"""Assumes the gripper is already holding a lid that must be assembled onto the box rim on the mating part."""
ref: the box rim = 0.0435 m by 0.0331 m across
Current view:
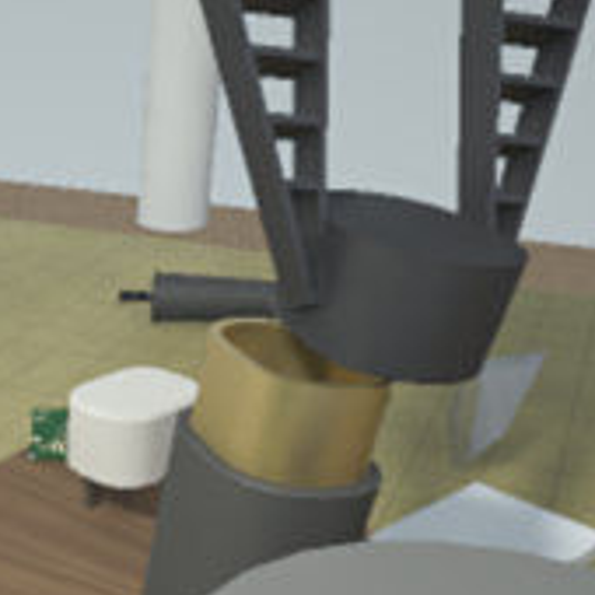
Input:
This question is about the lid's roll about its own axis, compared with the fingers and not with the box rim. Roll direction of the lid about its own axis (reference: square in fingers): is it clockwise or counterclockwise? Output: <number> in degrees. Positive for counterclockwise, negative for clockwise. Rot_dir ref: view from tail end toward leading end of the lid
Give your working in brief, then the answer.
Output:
Across its leading end, its midline runs from [293, 334] to [446, 337]
Square in the fingers, that would run from [293, 334] to [446, 337]
So it's rolled about 0°
Final answer: 0
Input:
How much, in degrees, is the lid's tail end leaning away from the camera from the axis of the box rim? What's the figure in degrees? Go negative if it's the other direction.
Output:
-3
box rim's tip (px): [299, 351]
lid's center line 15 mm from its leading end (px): [397, 264]
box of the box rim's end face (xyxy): [209, 318, 396, 389]
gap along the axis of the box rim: 3.8 mm
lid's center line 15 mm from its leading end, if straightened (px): [394, 263]
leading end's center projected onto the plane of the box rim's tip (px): [367, 353]
